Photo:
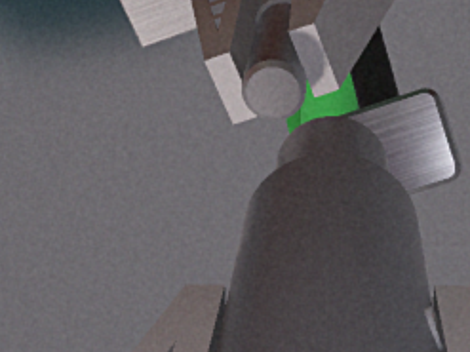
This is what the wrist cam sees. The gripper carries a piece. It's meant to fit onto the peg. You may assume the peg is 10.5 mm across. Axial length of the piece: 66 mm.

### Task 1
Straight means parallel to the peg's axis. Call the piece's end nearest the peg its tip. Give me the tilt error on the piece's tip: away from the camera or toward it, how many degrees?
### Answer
Away from the camera, 2°
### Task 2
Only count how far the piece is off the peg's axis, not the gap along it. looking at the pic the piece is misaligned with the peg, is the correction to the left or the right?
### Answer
to the left
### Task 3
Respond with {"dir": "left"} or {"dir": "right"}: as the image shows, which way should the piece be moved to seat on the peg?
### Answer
{"dir": "left"}
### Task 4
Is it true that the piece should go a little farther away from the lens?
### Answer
No
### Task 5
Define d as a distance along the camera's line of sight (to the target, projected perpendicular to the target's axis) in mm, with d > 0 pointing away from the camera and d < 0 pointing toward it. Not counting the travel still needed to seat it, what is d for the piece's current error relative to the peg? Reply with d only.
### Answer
6.8
